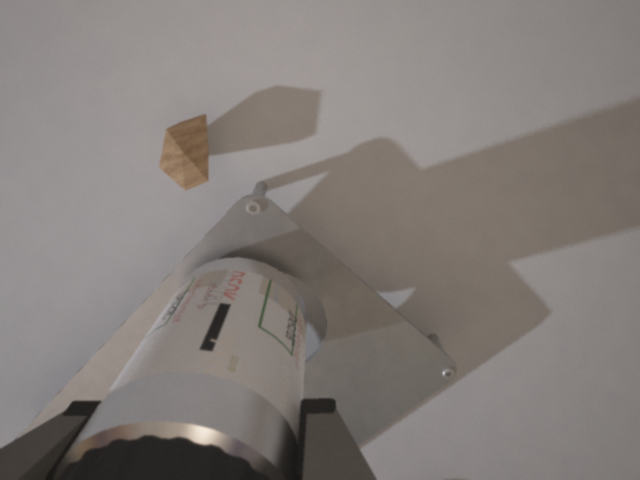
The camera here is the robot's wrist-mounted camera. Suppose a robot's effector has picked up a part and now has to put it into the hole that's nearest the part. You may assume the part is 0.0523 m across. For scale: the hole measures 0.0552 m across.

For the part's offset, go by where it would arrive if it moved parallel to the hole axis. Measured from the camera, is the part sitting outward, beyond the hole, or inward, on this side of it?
Inward

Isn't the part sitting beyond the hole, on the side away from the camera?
No

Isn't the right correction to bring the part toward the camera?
No

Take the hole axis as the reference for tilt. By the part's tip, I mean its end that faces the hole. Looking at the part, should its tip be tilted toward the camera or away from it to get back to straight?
toward

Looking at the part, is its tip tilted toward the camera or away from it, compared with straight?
away

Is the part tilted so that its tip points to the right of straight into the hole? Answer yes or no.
yes

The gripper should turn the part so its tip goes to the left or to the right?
So the tip goes to the left.

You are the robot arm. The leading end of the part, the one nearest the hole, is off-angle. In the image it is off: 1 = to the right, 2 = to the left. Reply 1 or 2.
1

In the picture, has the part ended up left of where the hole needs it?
Yes

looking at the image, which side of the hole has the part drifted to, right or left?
left
